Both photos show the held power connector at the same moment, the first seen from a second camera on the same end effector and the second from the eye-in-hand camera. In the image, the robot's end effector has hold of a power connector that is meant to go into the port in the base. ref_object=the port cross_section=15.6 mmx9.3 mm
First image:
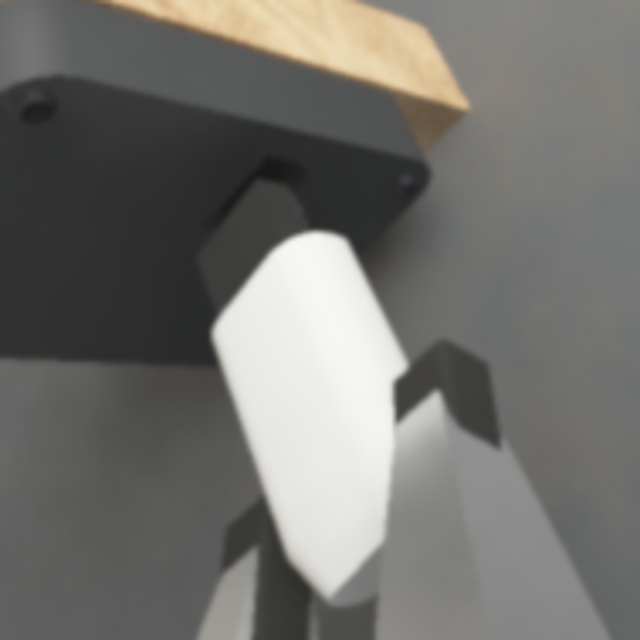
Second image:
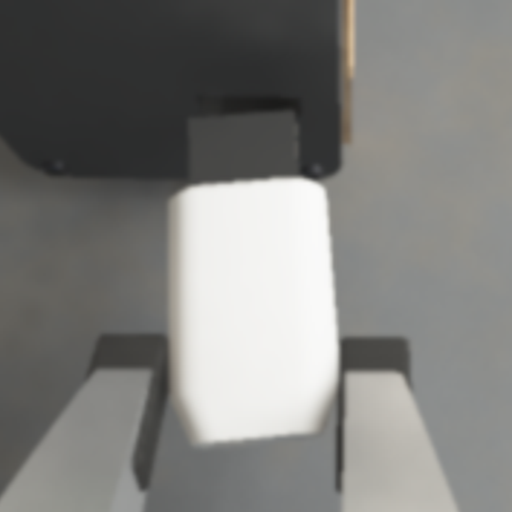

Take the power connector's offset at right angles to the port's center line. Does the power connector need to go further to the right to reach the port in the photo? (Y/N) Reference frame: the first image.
Y
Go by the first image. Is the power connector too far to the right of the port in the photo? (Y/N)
N
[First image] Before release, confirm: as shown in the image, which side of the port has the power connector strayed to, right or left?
Left
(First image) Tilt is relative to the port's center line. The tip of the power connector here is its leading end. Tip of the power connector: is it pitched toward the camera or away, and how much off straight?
Away, 4°
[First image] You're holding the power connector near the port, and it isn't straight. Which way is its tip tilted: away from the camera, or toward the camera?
away
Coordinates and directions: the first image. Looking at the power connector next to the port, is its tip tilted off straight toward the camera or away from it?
Its tip is tilted off away from the camera.
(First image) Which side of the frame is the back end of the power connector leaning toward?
Right
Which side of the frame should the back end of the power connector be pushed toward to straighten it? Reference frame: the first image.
Left
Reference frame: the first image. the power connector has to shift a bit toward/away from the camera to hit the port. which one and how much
away, 2.2 mm
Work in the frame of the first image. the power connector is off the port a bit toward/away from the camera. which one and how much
toward, 2.2 mm
